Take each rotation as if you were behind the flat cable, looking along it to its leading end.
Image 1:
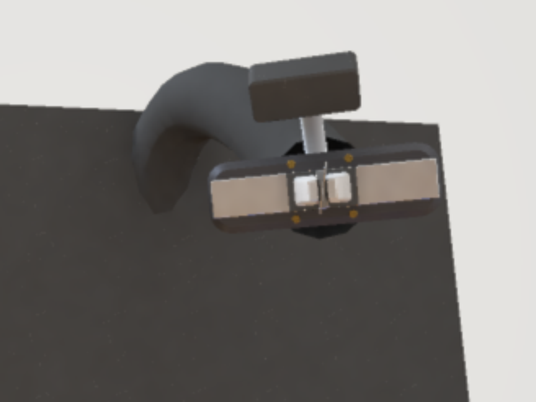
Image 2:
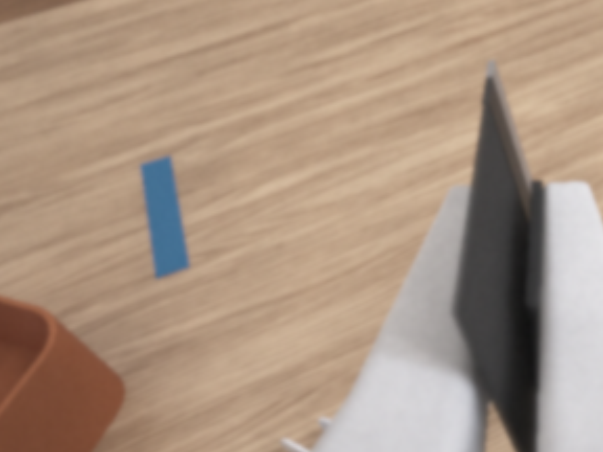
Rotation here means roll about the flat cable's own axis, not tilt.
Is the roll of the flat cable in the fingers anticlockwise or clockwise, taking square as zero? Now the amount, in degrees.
anticlockwise, 11.7°
